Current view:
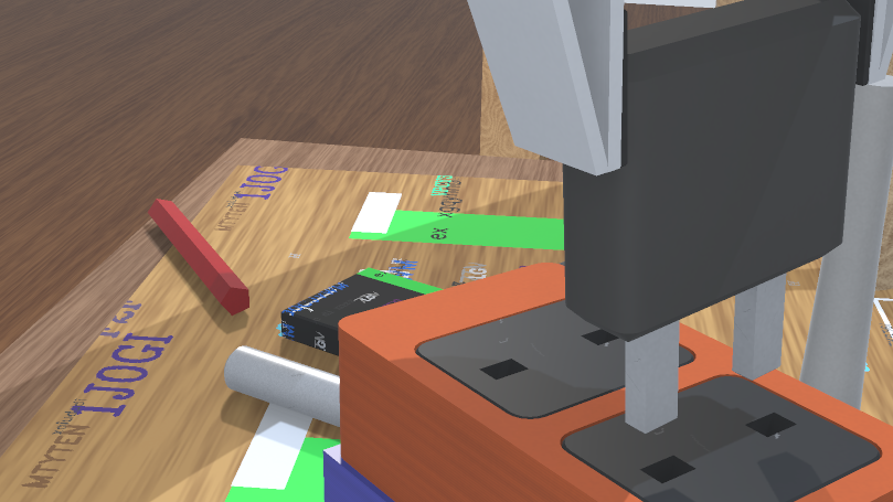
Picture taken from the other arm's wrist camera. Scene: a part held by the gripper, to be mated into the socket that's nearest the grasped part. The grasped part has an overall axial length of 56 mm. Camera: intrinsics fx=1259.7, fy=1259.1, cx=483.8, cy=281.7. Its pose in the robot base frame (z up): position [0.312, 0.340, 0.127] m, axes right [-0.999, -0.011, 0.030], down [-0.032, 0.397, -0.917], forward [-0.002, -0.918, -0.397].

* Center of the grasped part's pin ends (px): x=705, y=396
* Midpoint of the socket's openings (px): x=721, y=446
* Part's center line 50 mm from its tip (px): x=716, y=61
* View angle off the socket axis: 60°
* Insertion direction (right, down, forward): [-0.03, 0.92, 0.40]
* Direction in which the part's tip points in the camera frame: [0.05, 0.90, 0.43]
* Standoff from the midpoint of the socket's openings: 7 mm
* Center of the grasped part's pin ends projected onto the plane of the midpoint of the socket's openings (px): x=700, y=435
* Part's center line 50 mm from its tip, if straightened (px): x=743, y=58
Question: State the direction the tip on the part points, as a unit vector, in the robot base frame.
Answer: [-0.08, -0.03, -1.00]
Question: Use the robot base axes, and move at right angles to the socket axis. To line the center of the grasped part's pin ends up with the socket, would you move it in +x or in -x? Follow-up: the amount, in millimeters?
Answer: -x, 3 mm
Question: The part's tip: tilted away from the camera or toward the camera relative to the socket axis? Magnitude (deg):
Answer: Away, 3°
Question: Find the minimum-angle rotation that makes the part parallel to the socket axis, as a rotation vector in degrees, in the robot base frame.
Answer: [2, -4, 0]
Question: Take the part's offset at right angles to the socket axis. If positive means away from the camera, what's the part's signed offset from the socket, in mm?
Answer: +2 mm
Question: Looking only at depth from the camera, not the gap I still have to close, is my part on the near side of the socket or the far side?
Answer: It's on the far side.
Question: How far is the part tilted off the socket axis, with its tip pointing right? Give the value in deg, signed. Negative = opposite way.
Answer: +4
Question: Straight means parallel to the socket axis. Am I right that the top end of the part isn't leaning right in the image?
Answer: Yes
